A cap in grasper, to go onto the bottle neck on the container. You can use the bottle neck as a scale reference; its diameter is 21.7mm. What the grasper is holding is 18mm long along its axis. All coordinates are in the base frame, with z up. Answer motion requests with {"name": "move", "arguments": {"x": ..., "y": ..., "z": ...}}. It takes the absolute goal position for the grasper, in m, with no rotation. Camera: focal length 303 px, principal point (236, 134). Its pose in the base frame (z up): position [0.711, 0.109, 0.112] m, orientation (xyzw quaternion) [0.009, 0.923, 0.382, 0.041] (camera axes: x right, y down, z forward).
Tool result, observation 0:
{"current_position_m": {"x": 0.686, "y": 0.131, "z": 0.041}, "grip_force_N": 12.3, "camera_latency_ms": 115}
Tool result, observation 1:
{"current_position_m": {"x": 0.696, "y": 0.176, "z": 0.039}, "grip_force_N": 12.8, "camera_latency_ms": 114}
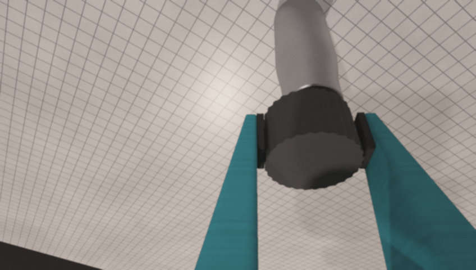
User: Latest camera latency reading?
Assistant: 114 ms
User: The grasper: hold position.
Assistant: {"name": "move", "arguments": {"x": 0.696, "y": 0.176, "z": 0.039}}
